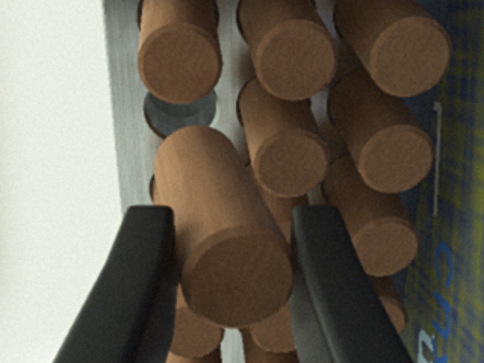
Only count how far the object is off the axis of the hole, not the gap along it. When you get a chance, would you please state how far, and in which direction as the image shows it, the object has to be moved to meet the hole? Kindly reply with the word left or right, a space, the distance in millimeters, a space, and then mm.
left 3 mm

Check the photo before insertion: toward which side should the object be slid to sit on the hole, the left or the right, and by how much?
The left, 3 mm

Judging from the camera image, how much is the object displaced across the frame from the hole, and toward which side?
3 mm toward the right

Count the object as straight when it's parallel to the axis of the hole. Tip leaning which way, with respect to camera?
Away from the camera.

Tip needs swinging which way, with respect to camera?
Toward the camera.

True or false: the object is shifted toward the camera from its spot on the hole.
True

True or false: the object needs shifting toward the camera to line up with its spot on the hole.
False

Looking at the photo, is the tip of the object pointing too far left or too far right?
It's pointing too far left.

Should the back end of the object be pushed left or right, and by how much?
Left, 6.2°
